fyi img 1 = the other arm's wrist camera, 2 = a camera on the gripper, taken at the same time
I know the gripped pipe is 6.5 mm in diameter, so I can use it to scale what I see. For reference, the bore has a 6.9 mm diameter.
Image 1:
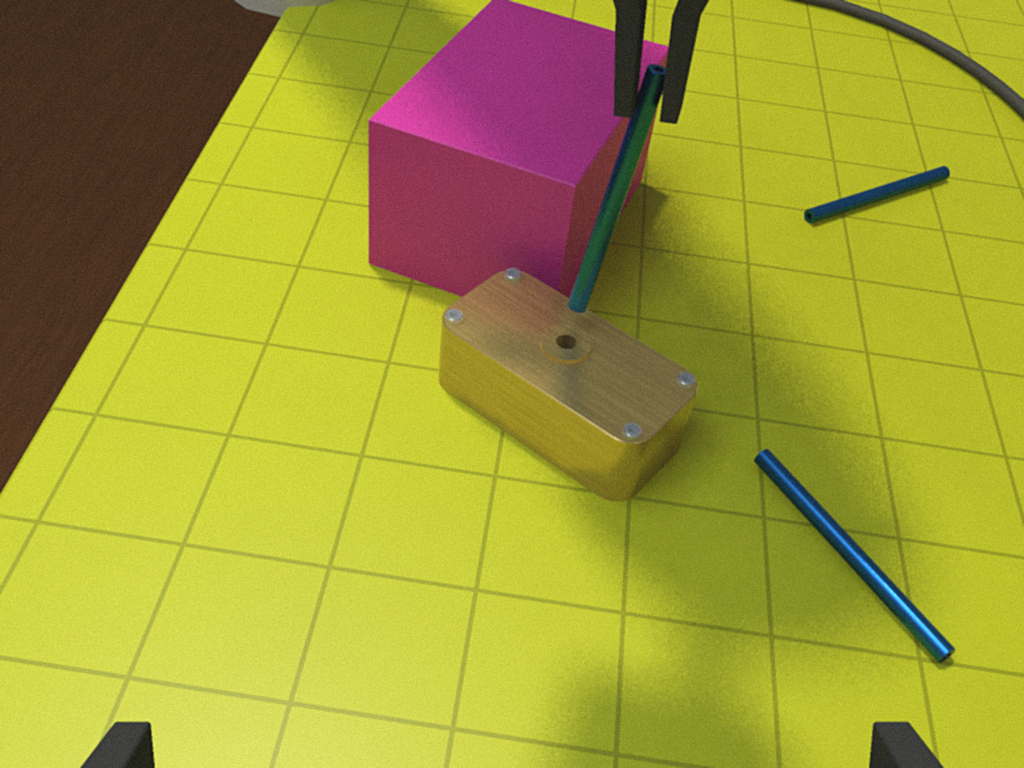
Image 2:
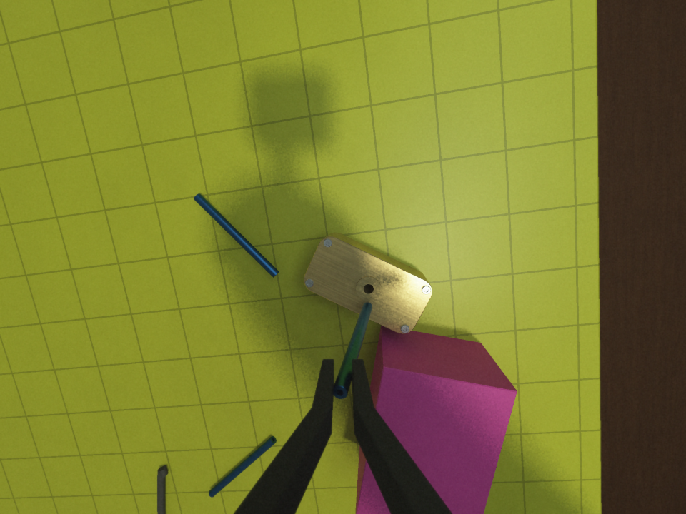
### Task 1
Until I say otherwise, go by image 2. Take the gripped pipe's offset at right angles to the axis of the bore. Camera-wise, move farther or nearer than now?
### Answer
Nearer
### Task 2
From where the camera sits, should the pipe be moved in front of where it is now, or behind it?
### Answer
in front
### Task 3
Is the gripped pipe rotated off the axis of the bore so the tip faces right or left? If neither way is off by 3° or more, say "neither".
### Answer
right
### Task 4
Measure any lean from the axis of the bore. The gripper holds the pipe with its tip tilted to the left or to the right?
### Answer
The tip is tilted to the right.
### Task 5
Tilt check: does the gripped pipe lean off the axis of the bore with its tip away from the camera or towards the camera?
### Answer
towards
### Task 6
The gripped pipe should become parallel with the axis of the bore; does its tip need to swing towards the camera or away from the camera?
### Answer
away
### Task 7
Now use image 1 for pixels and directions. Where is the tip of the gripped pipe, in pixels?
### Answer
(577, 306)
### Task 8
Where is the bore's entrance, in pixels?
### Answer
(566, 341)
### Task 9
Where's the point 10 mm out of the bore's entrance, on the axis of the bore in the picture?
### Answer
(570, 319)
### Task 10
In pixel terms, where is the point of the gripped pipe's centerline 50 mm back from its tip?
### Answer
(621, 177)
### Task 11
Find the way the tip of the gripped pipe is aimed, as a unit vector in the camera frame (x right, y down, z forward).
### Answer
[-0.23, 0.73, 0.65]
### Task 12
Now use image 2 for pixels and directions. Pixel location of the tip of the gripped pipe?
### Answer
(367, 306)
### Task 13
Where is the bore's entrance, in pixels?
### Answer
(368, 289)
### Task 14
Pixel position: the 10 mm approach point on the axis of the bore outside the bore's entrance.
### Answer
(368, 293)
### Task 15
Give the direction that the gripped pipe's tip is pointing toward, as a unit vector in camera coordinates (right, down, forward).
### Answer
[0.21, -0.27, 0.94]
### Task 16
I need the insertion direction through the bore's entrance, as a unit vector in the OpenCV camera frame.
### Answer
[0.10, -0.17, 0.98]
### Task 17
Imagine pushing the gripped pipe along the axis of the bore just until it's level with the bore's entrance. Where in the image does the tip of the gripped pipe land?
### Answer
(367, 303)
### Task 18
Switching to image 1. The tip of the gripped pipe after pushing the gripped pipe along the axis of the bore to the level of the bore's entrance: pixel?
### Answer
(574, 322)
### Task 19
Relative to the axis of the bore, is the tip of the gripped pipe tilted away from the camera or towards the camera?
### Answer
towards
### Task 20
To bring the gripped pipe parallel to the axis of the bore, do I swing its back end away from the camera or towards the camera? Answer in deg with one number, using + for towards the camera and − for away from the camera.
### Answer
5
